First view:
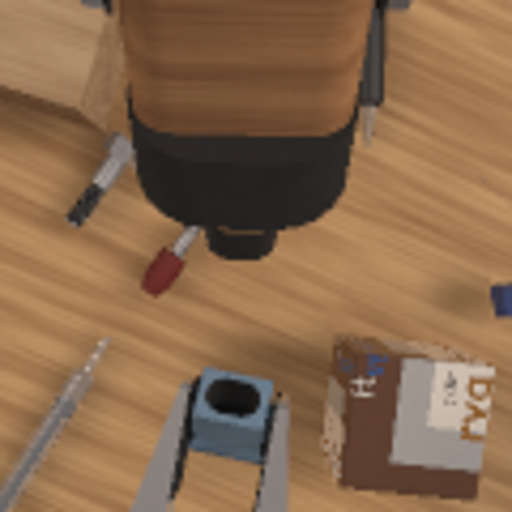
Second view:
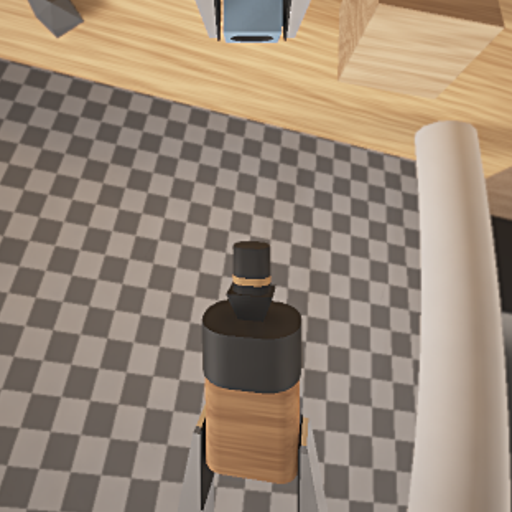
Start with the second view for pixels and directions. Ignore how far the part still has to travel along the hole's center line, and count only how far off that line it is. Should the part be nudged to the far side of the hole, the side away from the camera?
No
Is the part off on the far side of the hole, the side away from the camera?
Yes
